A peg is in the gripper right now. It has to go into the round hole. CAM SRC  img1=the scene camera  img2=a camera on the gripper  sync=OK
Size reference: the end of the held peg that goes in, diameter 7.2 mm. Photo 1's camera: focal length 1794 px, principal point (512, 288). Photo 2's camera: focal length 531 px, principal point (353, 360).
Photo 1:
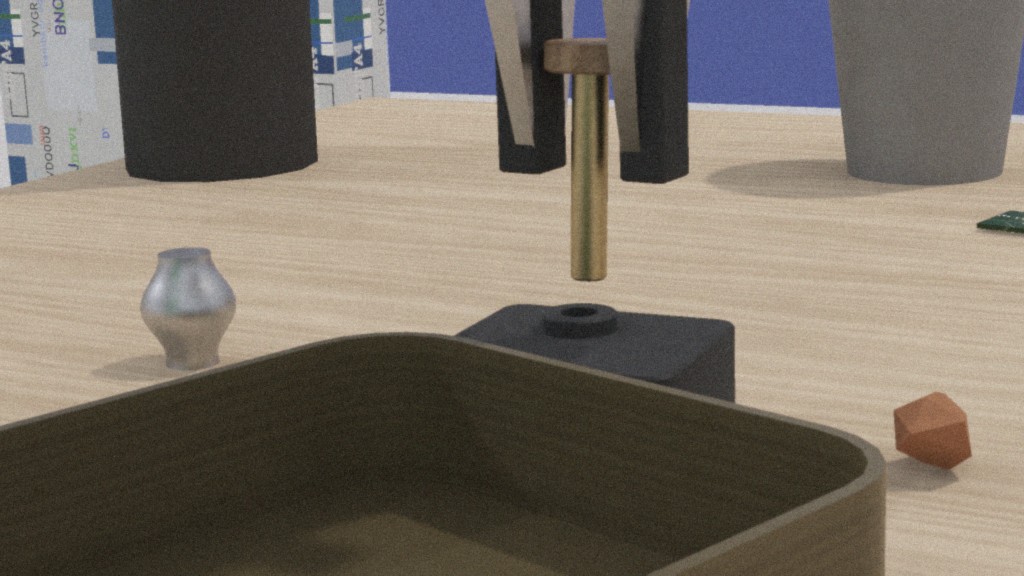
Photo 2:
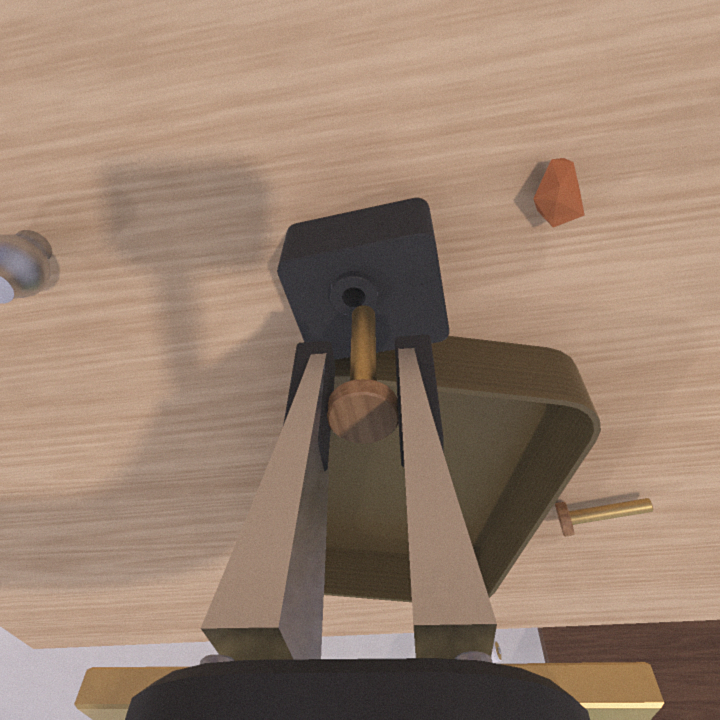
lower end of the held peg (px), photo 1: (588, 278)
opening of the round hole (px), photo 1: (579, 312)
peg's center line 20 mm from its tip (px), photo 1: (589, 177)
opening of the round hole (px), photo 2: (353, 297)
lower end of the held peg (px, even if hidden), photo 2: (363, 314)
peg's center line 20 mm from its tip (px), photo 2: (363, 353)
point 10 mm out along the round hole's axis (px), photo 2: (352, 316)
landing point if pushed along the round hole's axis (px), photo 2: (363, 300)
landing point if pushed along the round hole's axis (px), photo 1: (589, 315)
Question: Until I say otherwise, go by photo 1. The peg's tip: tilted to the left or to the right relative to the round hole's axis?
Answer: left
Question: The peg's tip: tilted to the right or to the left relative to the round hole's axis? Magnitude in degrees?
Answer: left, 2°
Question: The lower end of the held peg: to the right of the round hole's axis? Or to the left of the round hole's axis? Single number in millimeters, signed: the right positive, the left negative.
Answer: 2.0
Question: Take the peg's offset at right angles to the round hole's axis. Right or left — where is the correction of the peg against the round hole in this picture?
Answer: Left
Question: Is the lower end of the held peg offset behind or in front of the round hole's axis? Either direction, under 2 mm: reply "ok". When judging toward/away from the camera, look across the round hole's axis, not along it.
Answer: in front
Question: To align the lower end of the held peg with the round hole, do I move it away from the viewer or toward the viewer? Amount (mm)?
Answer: away, 2.8 mm
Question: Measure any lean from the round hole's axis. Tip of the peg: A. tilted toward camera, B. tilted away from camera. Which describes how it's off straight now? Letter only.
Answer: A
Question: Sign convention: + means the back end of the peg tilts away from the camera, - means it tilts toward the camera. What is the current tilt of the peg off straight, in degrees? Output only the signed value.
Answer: +2
